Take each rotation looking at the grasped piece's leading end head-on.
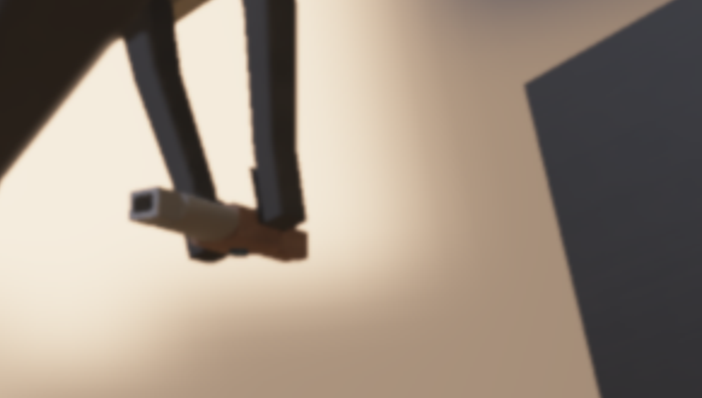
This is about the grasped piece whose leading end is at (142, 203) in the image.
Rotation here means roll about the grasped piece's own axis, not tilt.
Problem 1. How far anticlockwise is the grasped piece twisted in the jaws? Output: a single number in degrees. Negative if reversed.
-15

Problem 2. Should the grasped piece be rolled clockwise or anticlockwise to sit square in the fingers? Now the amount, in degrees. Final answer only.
Anticlockwise, 15 degrees
